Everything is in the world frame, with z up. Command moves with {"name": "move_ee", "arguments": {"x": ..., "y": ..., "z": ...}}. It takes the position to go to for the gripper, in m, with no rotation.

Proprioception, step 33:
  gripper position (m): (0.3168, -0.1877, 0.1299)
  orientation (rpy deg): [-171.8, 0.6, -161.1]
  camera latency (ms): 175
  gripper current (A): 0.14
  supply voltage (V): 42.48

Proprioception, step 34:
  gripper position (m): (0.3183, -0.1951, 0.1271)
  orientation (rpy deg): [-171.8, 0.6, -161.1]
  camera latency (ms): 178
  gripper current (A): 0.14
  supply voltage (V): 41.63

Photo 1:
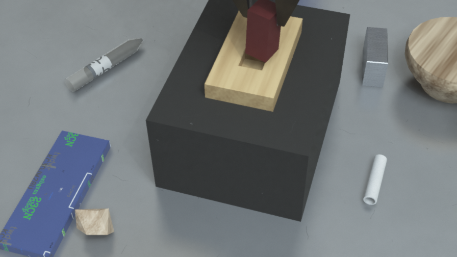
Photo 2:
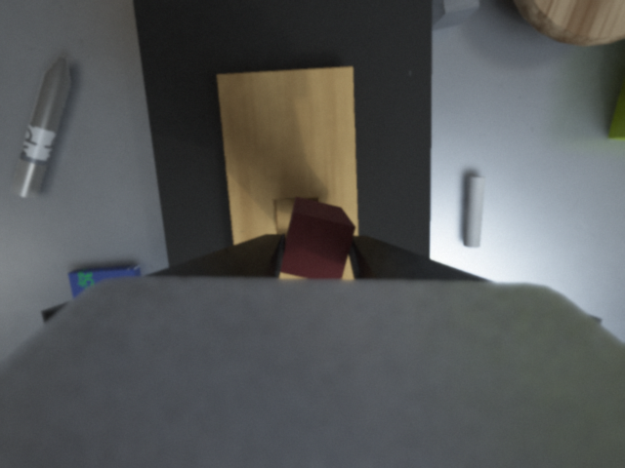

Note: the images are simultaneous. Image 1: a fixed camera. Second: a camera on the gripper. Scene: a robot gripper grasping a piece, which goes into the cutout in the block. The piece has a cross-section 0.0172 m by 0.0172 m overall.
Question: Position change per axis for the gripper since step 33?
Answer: (0.0015, -0.0074, -0.0028)
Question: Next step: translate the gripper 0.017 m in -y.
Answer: {"name": "move_ee", "arguments": {"x": 0.3183, "y": -0.2121, "z": 0.1271}}
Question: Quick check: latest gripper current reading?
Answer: 0.14 A
